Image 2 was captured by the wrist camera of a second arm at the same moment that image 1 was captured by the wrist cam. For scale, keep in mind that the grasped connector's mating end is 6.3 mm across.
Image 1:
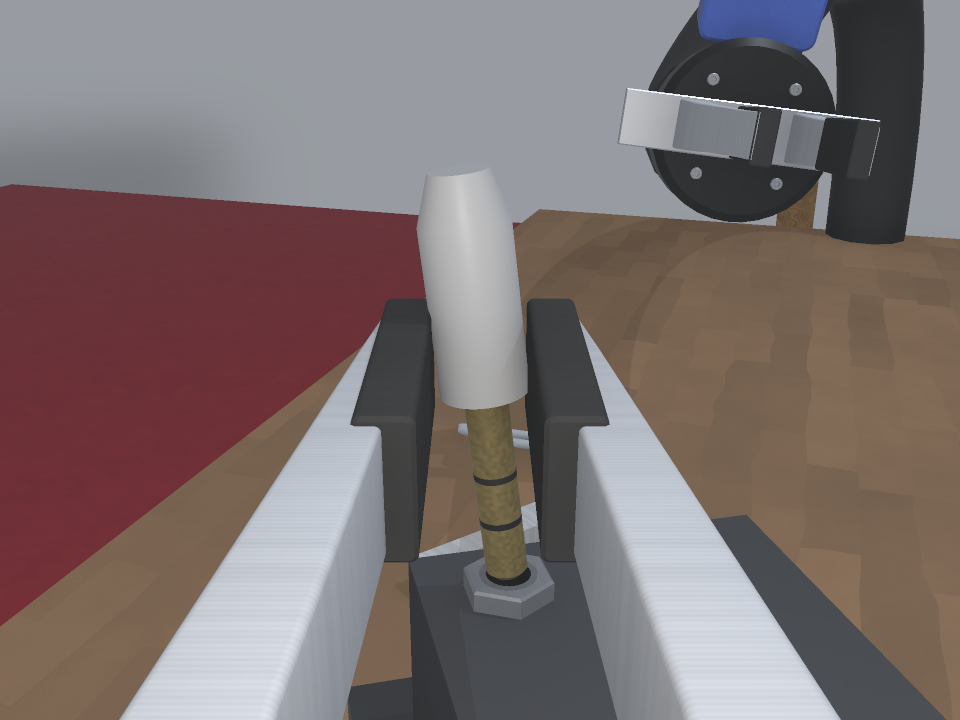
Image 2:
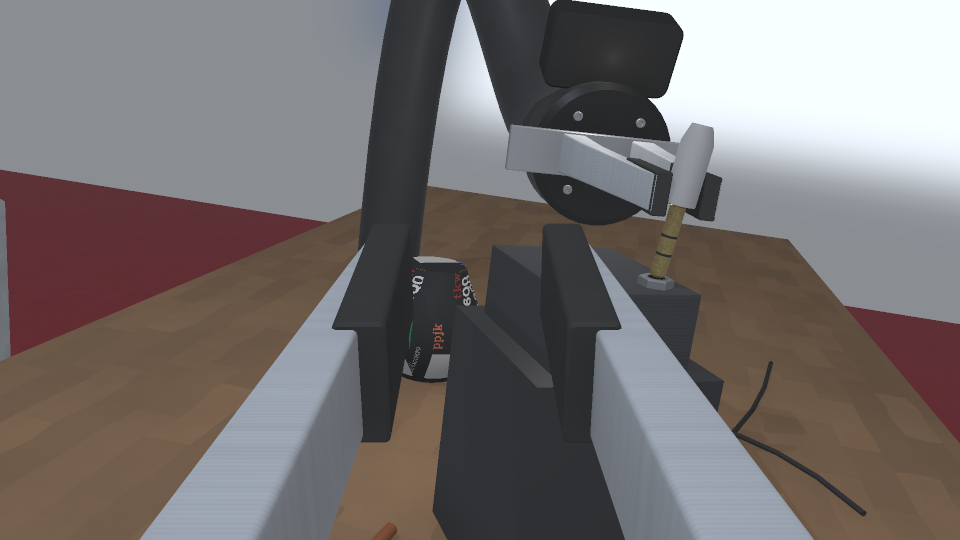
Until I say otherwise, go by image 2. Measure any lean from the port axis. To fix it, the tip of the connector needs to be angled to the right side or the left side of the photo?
It needs to be angled to the right side.

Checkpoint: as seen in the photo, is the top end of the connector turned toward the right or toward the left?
right

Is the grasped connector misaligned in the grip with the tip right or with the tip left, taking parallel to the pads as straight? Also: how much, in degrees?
left, 6.6°
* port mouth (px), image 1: [508, 573]
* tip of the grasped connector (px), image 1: [507, 571]
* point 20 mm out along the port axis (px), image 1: [509, 456]
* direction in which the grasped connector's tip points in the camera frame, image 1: [0.12, 0.93, 0.35]
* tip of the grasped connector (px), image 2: [657, 276]
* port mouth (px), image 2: [656, 277]
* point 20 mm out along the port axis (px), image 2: [665, 228]
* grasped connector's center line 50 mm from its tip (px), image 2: [694, 154]
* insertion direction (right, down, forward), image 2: [-0.11, 0.96, 0.25]
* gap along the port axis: 0 mm
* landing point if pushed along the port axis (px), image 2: [656, 277]
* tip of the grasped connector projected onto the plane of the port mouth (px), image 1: [507, 574]

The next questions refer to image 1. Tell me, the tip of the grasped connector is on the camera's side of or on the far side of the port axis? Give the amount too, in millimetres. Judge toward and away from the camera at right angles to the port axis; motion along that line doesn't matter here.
0 mm
